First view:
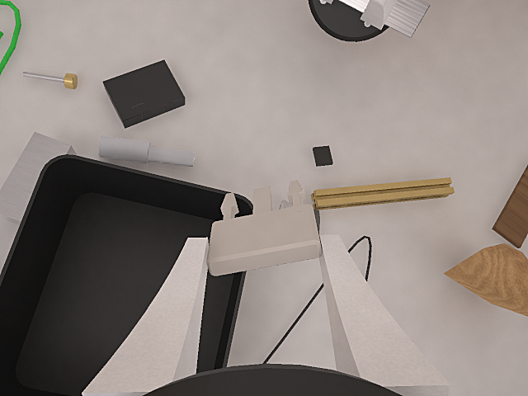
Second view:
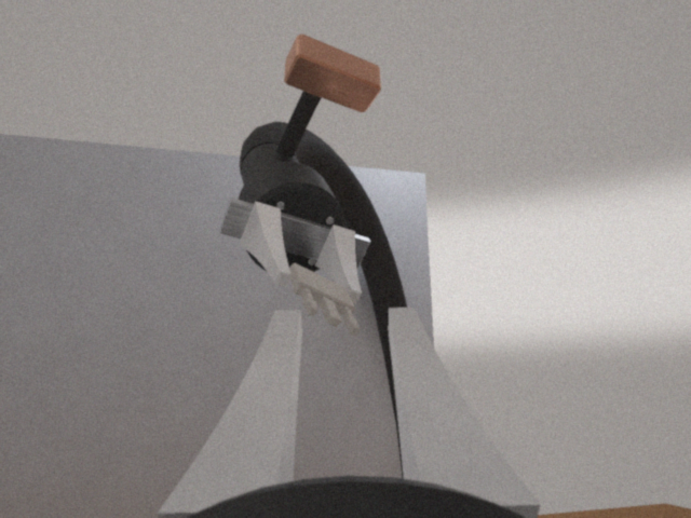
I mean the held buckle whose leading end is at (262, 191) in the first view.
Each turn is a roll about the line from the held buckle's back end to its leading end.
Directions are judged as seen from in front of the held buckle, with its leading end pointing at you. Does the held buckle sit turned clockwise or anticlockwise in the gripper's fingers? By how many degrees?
11 degrees clockwise

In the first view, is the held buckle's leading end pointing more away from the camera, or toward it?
away

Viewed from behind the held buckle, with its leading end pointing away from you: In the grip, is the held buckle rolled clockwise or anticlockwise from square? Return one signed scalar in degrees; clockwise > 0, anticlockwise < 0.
-11
